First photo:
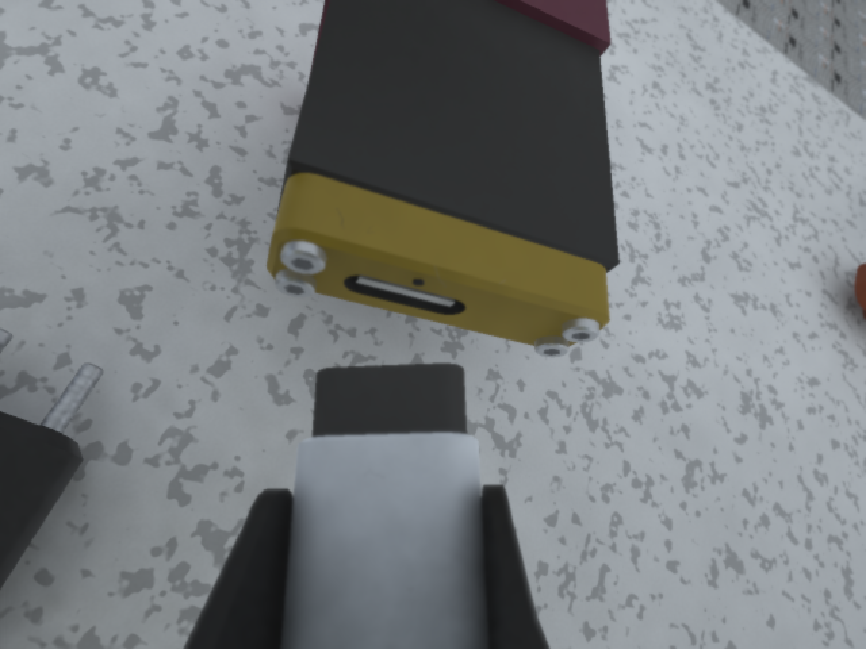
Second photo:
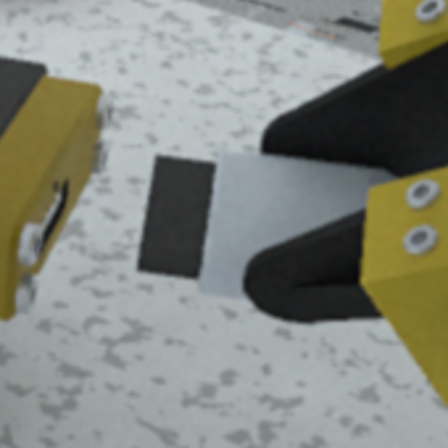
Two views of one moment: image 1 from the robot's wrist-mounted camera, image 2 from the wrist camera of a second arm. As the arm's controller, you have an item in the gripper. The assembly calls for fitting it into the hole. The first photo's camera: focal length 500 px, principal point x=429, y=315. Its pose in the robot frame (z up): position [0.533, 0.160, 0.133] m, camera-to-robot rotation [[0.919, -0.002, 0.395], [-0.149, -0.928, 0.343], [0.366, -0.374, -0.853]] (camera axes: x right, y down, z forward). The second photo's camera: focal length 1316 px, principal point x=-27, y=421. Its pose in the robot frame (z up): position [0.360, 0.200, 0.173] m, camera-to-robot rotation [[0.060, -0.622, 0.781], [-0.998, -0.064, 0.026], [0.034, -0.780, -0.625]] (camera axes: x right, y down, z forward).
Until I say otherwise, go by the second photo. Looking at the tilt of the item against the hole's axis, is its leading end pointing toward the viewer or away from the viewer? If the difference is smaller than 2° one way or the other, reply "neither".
toward
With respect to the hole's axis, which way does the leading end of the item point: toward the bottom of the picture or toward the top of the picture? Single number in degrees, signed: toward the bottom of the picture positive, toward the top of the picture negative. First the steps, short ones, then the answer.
Leading end at x=145, y=212
20 mm back along its center line: x=264, y=228
If it were straight, that would be at x=263, y=233
The difference has a component of 5.6 px toward the top of the picture
At about 6.09 px/mm, that's 5.6 / 6.09 = 0.9 mm
Its rear end leans asin(0.9 / 20) = 3° that way, so its leading end points toward the bottom of the picture
Answer: 3
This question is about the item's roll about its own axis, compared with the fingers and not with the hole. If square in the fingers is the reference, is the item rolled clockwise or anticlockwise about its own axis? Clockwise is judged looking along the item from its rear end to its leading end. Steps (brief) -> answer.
Across its leading end, its midline runs from x=136, y=267 to x=154, y=158
Square in the fingers, that would run from x=136, y=264 to x=154, y=161
So it's rolled about 4° anticlockwise
Answer: anticlockwise
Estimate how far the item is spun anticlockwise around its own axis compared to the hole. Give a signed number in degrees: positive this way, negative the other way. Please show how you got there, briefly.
Across its leading end, its midline runs from x=136, y=267 to x=154, y=158
Matched to the hole, that would run from x=139, y=245 to x=151, y=181
So it's rolled about 26° anticlockwise
Answer: 26
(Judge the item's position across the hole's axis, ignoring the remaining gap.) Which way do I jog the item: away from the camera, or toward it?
away
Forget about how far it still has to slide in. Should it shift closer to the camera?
No
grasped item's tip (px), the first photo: x=390, y=371
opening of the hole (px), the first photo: x=406, y=296
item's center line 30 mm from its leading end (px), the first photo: x=387, y=592
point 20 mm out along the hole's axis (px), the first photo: x=393, y=404
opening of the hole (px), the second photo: x=52, y=218
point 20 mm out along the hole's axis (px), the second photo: x=163, y=239
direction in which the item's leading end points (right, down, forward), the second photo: [-0.98, -0.16, 0.13]
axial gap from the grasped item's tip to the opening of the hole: 16.8 mm
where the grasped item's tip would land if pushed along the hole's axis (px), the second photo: x=50, y=194
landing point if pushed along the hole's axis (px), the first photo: x=401, y=276
